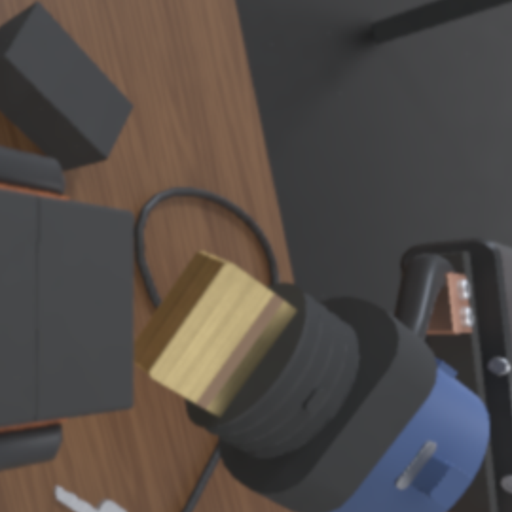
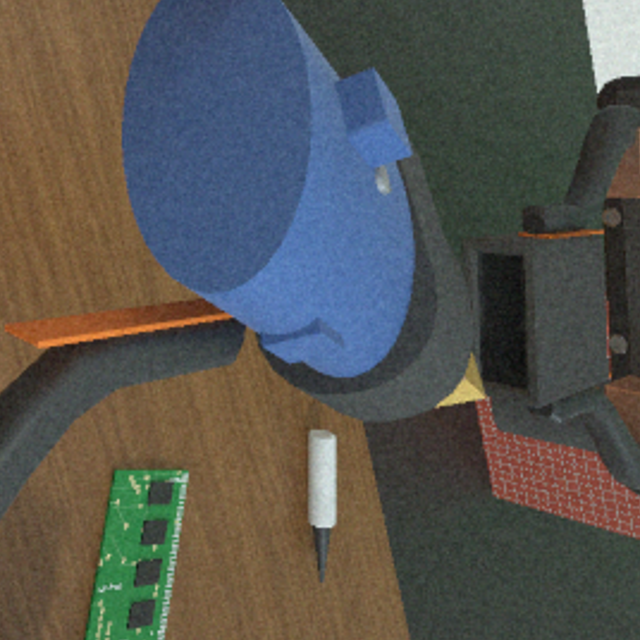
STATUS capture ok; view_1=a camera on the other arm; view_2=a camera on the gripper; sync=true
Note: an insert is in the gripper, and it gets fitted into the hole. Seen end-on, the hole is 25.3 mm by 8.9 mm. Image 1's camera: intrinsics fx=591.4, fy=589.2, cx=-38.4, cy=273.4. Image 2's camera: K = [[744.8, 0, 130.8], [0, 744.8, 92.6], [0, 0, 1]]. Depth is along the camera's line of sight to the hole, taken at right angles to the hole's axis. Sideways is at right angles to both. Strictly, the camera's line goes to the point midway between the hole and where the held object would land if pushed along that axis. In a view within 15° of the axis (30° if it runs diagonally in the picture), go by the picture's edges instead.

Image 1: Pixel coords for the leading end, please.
(173, 310)

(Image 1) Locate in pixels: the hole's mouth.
(98, 308)

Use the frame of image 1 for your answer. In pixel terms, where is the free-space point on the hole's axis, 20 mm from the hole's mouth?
(168, 309)

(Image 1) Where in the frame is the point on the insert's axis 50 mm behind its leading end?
(330, 411)

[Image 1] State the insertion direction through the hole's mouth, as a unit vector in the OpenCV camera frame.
[-0.79, -0.05, -0.61]

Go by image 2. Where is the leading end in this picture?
(441, 332)

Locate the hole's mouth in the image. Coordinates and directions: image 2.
(499, 319)

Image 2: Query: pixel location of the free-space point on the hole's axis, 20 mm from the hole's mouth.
(445, 331)

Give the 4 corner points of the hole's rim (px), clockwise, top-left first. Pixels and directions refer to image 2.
(474, 252), (519, 256), (524, 390), (478, 379)

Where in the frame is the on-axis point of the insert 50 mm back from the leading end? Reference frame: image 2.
(331, 224)

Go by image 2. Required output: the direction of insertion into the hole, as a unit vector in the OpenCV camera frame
[0.79, 0.07, 0.61]

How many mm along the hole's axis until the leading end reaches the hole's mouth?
21.5 mm

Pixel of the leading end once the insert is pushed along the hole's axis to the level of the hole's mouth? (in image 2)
(499, 318)

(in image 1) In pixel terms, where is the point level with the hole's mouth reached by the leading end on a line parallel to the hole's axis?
(98, 309)

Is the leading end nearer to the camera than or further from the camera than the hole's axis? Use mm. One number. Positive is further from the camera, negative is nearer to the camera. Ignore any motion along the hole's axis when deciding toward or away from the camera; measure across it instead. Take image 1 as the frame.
0.0

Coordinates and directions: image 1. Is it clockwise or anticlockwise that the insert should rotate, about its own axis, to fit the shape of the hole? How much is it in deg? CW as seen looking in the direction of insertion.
clockwise, 25°

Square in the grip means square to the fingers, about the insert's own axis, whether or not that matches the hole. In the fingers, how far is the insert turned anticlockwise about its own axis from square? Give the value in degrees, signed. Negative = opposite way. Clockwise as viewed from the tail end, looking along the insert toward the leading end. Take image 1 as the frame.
26

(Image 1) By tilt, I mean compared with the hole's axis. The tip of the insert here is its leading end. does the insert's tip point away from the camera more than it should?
yes

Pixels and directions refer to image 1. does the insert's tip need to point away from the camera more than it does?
no
